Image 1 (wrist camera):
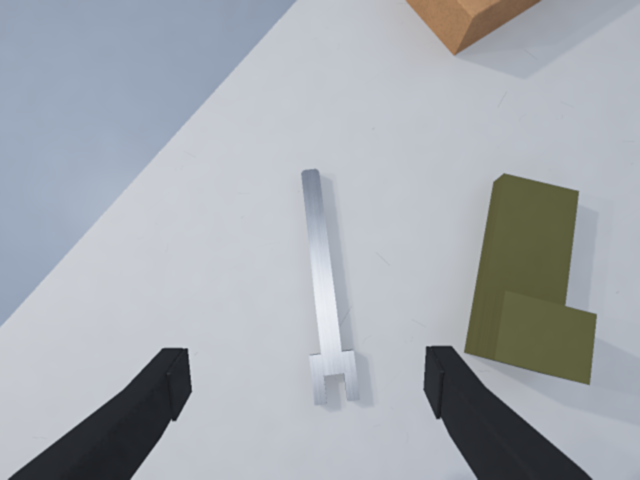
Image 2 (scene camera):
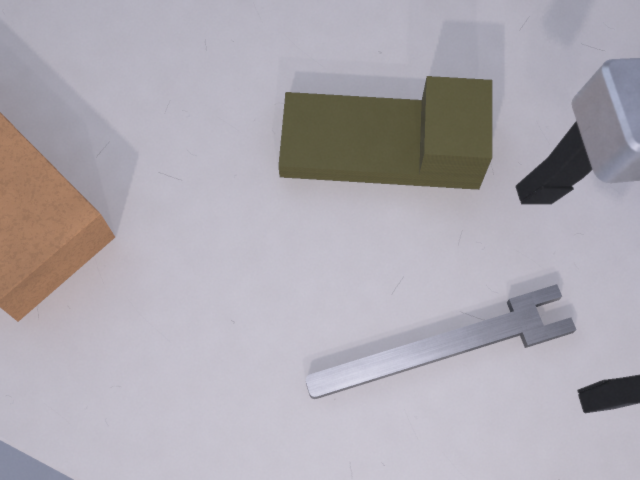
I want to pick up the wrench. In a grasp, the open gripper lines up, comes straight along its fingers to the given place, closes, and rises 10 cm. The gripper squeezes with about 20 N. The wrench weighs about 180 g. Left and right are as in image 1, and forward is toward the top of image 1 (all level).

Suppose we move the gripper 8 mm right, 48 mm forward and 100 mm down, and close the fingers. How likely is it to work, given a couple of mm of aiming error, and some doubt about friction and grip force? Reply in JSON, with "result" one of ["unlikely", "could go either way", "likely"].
{"result": "could go either way"}

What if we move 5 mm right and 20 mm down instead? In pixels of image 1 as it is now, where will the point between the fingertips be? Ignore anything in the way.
[319, 362]

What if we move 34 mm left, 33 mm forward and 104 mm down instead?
[265, 301]

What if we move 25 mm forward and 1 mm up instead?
[307, 307]

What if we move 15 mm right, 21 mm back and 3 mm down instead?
[343, 420]

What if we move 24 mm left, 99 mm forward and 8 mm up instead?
[256, 143]

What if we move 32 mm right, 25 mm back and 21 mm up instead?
[396, 451]

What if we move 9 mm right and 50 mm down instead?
[326, 357]
